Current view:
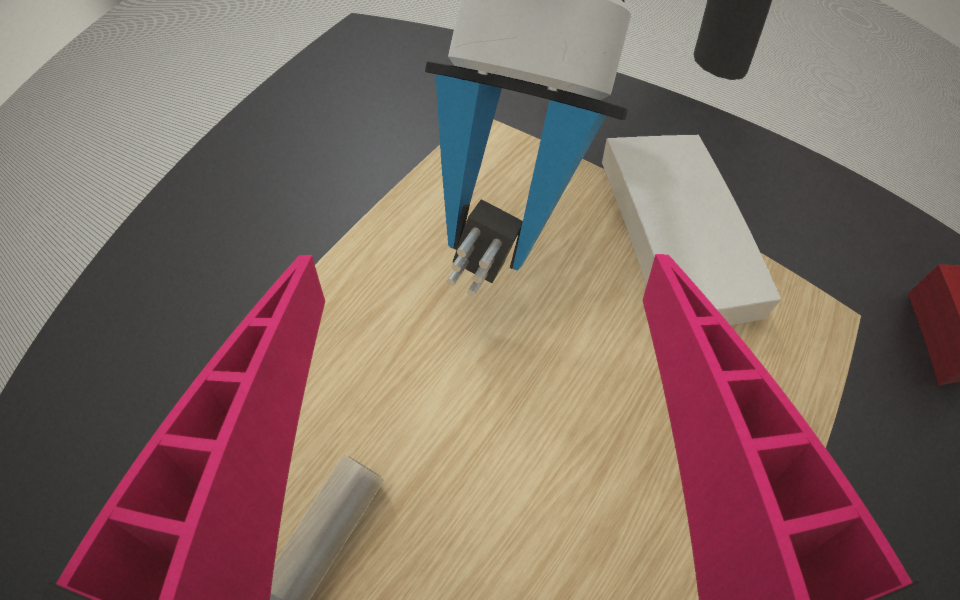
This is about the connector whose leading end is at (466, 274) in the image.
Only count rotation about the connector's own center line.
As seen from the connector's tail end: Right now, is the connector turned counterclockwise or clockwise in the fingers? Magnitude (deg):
Counterclockwise, 14 deg
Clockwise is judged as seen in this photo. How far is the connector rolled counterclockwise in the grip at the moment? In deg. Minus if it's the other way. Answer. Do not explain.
-14
